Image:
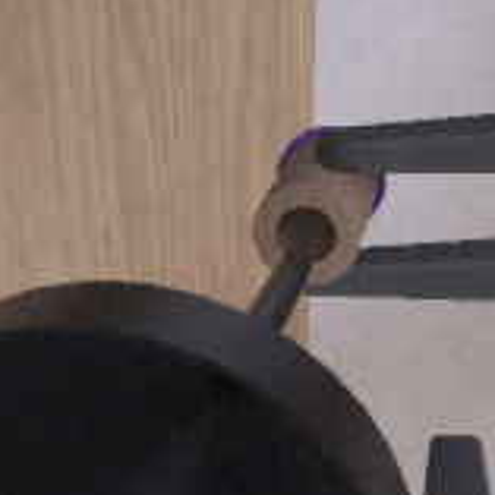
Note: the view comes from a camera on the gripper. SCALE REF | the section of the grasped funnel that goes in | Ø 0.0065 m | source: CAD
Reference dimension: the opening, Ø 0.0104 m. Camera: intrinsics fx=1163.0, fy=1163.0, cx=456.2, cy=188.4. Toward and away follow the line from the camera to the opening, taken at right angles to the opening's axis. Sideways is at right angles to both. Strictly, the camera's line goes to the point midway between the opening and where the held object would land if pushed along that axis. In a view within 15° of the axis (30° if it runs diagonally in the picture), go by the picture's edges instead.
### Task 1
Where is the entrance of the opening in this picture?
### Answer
[306, 235]
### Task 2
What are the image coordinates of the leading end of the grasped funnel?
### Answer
[296, 266]
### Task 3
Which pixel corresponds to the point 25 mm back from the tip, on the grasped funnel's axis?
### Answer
[258, 331]
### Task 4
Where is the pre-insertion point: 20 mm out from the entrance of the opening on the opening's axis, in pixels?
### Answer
[285, 281]
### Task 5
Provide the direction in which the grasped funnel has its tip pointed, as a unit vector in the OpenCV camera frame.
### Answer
[0.07, -0.30, 0.95]
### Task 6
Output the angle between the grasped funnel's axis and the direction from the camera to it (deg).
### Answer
24 degrees
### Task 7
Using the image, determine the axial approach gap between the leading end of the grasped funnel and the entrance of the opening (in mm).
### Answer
12 mm
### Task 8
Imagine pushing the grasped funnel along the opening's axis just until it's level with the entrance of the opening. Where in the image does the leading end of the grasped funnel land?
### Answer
[307, 239]
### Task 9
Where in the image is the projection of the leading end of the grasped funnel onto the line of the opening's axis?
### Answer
[293, 261]
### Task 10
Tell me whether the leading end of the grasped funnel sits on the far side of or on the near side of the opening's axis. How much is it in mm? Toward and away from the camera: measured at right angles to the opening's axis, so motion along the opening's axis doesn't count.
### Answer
far side, 1 mm
